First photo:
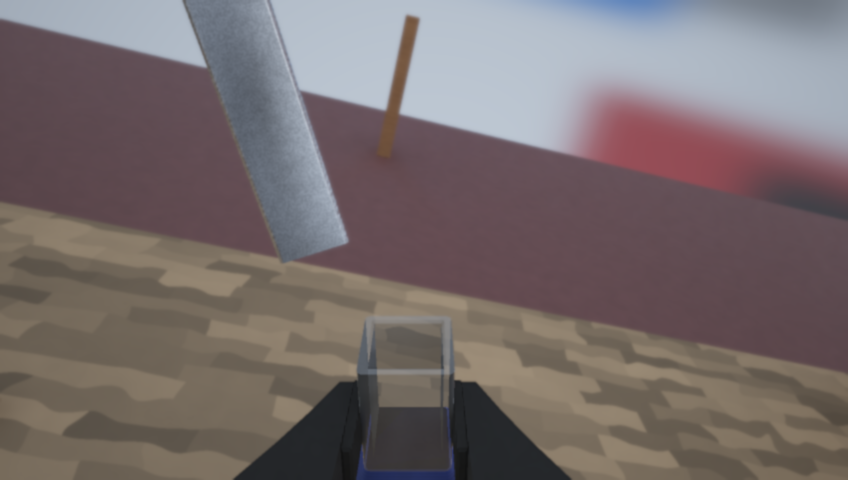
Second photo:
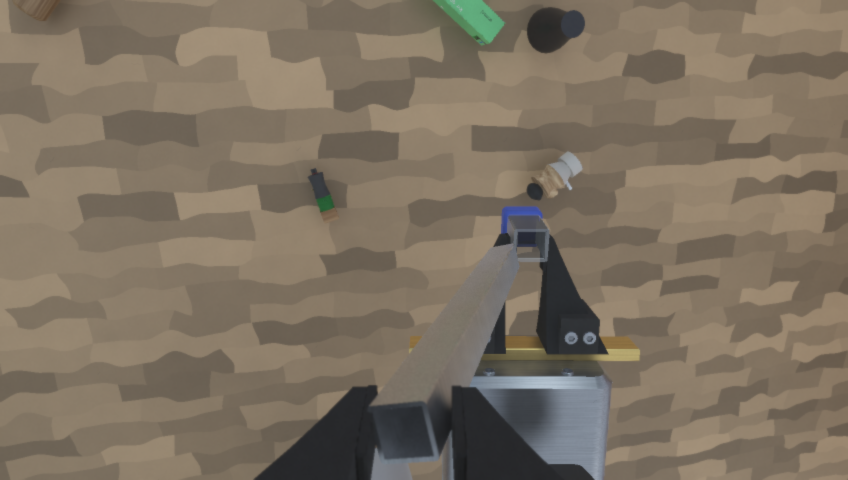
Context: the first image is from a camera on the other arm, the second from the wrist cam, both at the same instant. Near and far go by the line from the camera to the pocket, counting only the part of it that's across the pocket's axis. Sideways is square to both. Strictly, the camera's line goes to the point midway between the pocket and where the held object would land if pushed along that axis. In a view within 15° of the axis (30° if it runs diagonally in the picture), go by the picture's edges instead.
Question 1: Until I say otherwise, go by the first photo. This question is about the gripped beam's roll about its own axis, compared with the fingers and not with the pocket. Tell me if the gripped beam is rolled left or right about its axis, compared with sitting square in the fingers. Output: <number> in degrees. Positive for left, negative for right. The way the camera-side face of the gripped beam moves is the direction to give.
-14

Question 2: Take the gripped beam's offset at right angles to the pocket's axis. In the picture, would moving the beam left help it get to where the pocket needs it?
No

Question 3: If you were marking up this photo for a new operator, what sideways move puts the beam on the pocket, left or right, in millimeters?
Right, 13.3 mm

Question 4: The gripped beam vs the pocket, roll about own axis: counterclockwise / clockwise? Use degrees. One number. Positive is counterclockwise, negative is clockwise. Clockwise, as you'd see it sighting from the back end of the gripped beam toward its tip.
15

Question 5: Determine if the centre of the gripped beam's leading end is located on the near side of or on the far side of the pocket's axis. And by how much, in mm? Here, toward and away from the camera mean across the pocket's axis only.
far side, 3.1 mm

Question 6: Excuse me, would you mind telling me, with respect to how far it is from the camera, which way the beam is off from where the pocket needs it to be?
Too far from the camera

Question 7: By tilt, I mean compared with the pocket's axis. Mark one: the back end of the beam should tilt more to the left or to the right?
right

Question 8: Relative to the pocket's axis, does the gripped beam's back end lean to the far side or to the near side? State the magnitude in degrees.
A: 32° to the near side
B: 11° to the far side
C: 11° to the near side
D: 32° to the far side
B

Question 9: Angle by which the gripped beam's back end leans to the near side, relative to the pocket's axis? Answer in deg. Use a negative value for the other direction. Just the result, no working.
-11
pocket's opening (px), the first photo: (406, 343)
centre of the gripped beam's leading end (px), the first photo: (314, 243)
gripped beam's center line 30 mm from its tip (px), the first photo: (241, 35)
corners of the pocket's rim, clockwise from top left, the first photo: (374, 321), (441, 321), (443, 367), (367, 367)
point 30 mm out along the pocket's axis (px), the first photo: (403, 166)
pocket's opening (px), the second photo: (531, 245)
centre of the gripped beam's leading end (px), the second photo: (504, 257)
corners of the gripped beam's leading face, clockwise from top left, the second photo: (489, 247), (514, 243), (519, 267), (494, 272)
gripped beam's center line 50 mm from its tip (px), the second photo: (484, 292)
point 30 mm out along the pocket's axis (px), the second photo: (545, 272)
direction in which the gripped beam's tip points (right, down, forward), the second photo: [0.26, -0.17, 0.95]
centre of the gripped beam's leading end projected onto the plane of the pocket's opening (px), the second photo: (499, 242)
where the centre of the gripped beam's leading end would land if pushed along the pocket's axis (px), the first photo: (324, 338)

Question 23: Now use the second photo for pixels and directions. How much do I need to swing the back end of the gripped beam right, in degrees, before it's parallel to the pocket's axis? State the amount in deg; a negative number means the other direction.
10

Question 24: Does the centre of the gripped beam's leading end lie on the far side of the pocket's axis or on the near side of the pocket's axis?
near side

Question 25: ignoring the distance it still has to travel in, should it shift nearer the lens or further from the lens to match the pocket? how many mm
further from the lens, 6.8 mm
